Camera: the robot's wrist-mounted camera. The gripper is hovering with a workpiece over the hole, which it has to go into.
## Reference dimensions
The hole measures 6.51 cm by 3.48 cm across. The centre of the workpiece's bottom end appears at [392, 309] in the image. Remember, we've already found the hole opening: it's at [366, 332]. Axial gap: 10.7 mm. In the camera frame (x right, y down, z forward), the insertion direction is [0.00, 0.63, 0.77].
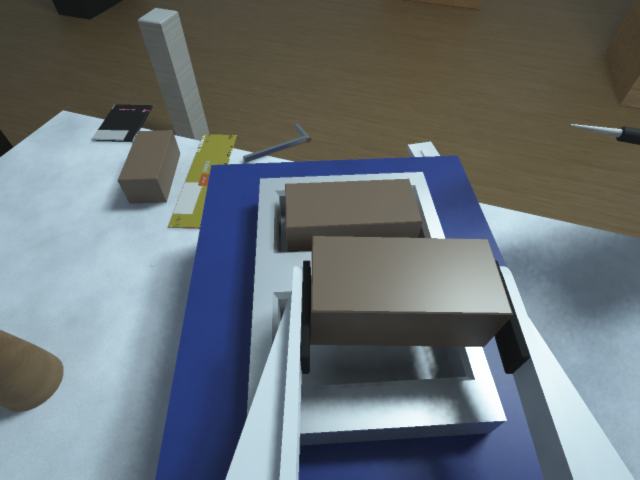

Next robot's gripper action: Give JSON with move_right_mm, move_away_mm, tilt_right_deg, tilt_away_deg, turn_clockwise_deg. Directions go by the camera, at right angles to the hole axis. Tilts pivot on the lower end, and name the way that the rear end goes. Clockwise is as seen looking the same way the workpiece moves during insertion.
{"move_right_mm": -7.1, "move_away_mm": -6.1, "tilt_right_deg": -2, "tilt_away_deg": 1, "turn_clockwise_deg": -3}

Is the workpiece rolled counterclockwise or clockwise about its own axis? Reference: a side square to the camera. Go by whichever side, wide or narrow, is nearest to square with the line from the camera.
Counterclockwise

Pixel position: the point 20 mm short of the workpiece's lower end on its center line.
[403, 278]

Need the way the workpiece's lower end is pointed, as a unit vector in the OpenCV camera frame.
[-0.03, 0.61, 0.79]

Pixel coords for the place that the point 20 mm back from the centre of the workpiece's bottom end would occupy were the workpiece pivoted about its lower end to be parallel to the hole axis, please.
[401, 277]

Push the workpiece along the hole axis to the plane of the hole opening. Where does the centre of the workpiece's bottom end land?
[388, 323]
